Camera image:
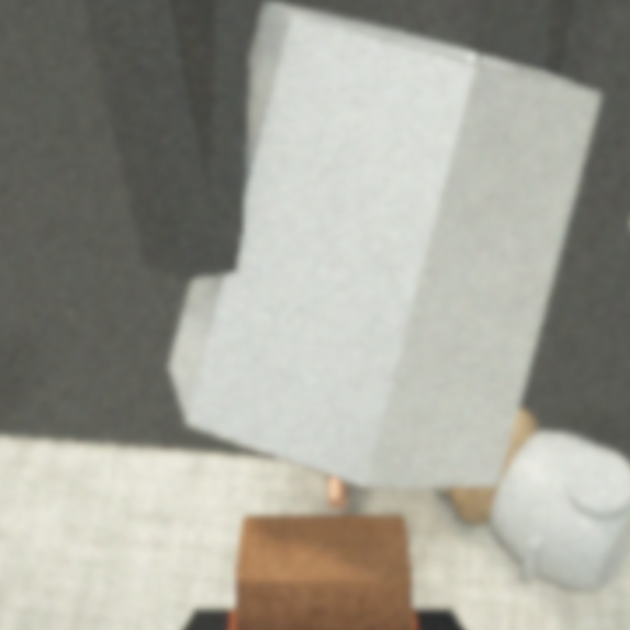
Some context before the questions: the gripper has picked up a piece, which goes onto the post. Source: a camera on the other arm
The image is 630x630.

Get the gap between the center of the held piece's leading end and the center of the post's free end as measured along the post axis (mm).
5 mm
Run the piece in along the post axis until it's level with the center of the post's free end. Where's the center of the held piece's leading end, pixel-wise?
(327,485)
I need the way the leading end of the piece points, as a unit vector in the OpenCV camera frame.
[-0.25, 0.97, 0.02]
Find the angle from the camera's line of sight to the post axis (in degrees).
68.7 deg
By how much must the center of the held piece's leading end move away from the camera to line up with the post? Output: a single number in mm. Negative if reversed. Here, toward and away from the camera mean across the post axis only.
-13
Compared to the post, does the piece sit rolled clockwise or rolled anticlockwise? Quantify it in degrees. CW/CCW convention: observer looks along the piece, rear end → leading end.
anticlockwise, 10.3 deg
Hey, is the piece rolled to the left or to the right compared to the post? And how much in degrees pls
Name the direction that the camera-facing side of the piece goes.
right, 10.3 deg
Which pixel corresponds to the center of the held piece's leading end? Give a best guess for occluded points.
(327,426)
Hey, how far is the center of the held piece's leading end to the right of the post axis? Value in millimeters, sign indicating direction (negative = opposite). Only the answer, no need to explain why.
0
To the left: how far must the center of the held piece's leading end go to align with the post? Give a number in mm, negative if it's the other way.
0
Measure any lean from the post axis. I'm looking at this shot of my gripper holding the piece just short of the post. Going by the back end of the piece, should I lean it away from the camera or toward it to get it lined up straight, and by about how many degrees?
Toward the camera, 2.0°
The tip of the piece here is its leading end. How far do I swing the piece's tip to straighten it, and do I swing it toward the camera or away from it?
2.0°, away from the camera
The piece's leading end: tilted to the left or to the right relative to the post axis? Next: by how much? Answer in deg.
left, 14.6 deg
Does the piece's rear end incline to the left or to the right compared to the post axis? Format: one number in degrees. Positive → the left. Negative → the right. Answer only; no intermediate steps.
-14.6
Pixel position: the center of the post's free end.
(323,545)
